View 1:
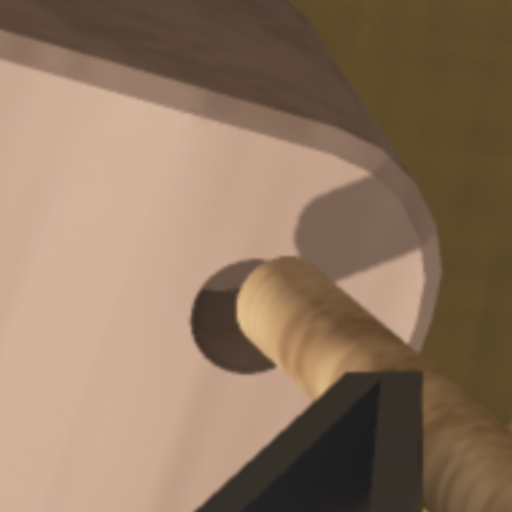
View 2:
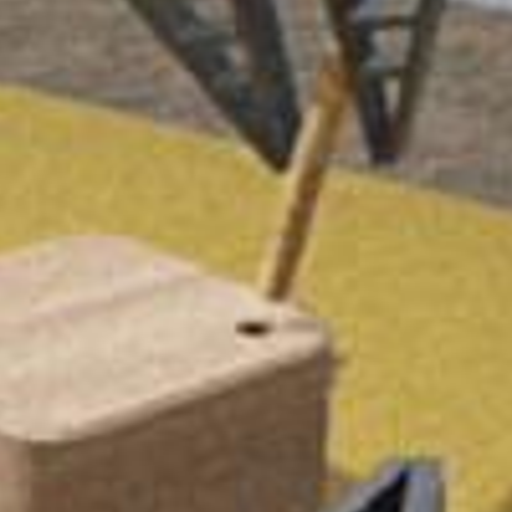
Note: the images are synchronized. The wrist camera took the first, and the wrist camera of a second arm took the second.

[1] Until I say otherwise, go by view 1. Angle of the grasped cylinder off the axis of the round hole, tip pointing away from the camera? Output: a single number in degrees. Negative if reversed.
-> -6
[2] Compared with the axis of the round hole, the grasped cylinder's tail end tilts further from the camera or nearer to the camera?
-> further
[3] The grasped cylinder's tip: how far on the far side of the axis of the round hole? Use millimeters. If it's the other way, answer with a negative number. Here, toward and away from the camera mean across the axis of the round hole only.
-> -2.3
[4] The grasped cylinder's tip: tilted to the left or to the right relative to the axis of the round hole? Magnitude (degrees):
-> 13 deg left
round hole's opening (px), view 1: (251, 317)
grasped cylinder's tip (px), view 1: (281, 301)
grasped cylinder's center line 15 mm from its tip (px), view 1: (394, 403)
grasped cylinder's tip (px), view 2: (272, 294)
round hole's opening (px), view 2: (256, 328)
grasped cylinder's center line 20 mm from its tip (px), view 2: (304, 186)
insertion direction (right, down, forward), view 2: [-0.09, 0.96, 0.27]
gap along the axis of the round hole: 5.1 mm
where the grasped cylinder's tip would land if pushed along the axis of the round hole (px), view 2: (271, 323)
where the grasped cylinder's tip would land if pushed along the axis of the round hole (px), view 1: (269, 271)
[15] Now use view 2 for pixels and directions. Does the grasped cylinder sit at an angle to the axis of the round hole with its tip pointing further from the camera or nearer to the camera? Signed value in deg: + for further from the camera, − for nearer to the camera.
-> 8
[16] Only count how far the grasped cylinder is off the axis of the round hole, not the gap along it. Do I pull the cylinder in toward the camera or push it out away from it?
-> Pull it in toward the camera, 2.0 mm.
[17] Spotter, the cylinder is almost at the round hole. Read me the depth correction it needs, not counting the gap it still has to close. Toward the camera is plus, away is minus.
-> +2.0 mm
